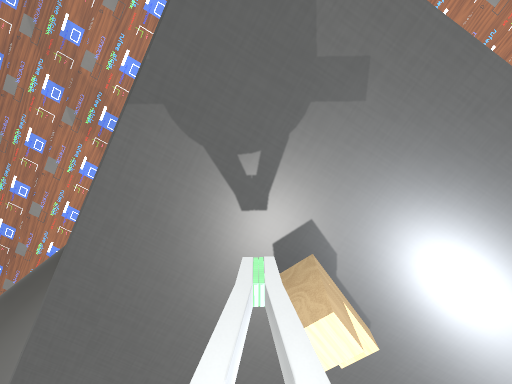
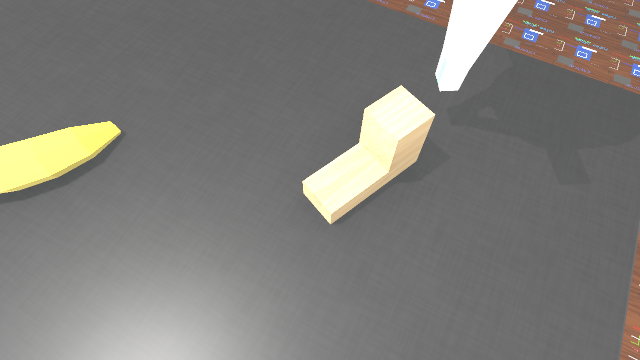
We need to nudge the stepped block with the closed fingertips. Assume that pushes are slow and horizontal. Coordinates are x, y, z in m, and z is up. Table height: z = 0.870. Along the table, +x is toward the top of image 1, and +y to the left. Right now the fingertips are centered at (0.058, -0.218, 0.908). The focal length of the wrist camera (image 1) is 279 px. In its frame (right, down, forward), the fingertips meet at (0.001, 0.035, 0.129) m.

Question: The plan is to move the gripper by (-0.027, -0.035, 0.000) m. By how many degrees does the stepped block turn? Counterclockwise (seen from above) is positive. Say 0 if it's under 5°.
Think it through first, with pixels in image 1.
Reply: The push goes from (258, 267) to (329, 315).
In image 1, it goes mostly right.
The center of mass is at (323, 315). Projected to the push's height, it's at (331, 342).
The push's line passes above the center of mass.
Pushing right, above the center of mass, turns it clockwise.
Answer: -18

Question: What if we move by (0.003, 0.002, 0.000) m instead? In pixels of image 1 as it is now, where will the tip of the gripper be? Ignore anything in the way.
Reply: (254, 262)

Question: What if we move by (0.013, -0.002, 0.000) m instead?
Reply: (263, 241)

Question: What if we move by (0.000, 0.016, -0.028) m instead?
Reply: (229, 239)

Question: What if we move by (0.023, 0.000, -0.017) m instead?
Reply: (258, 207)
